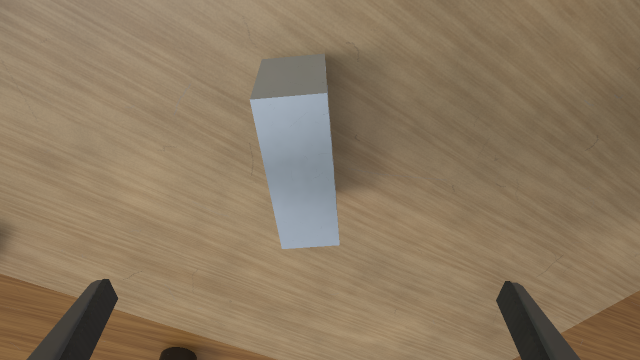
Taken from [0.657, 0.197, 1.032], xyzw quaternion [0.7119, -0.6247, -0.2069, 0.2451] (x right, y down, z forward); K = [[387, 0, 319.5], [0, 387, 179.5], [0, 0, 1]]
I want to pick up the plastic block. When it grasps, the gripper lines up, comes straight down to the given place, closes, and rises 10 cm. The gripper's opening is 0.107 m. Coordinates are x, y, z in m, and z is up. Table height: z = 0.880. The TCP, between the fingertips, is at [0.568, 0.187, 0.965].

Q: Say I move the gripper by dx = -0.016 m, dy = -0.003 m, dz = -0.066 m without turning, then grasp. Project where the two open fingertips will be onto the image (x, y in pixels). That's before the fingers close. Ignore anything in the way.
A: [190, 185] and [434, 187]

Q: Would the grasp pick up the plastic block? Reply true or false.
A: true

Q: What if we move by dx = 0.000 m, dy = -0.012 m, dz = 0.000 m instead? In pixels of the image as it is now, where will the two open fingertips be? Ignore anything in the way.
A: [158, 291] and [538, 293]

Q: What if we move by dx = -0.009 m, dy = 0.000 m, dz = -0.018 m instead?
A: [140, 259] and [467, 261]

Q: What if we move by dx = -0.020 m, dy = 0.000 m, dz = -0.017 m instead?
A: [145, 283] and [457, 285]

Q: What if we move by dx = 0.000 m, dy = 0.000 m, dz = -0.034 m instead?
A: [155, 206] and [462, 209]
